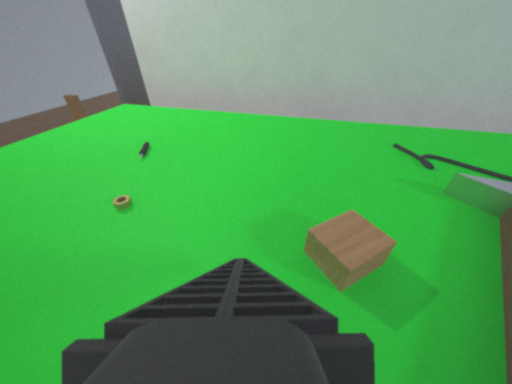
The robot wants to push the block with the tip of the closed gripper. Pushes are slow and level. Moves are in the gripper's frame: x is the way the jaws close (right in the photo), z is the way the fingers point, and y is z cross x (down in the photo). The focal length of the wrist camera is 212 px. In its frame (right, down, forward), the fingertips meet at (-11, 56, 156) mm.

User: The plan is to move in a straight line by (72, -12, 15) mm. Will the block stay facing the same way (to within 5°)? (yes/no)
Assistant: yes
